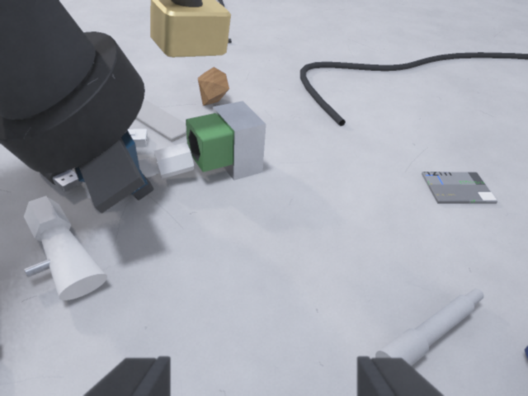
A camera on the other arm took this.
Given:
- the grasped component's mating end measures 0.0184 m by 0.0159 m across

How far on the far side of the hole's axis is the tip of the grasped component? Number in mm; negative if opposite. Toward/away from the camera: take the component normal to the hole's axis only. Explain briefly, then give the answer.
Tip at (190, 156), hole at (194, 145)
Gap along the axis ≈ 2.3 mm
Pushed straight in, it lands at (193, 155)
Its miss has a component of 2.9 px farther from the camera
Scale that way ≈ 0.46 px/mm
Offset = 2.9 / 0.46 = 6.3 mm
=> 6.3
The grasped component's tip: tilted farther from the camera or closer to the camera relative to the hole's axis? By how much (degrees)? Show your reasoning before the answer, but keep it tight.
If it were straight, the grasped component would be seen about 74° from end-on
It's seen about 84° from end-on
Its tail end leans 84 - 74 = 10° farther from the camera, so its tip points closer to the camera
=> 10° closer
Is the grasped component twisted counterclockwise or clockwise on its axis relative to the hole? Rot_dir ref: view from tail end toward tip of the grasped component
Clockwise
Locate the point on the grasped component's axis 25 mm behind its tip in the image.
(150, 166)
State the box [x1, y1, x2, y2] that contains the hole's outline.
[188, 130, 199, 160]
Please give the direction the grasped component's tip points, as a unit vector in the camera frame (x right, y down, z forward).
[0.93, -0.29, 0.23]
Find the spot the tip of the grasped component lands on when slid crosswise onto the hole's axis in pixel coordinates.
(190, 146)
